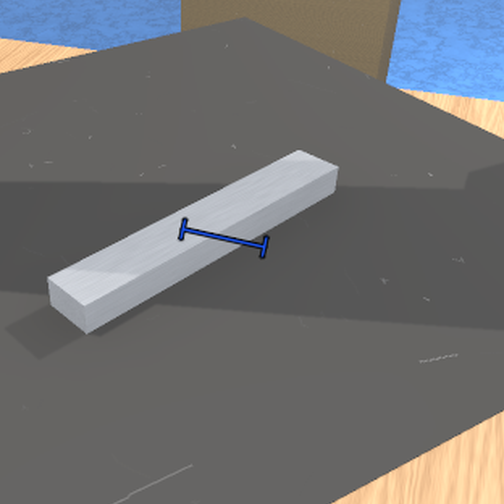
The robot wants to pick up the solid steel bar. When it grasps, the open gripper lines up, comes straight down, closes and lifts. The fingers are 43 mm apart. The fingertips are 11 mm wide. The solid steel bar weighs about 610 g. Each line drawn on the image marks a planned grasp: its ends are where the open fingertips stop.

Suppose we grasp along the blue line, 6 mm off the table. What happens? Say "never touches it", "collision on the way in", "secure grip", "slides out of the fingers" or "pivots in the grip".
collision on the way in
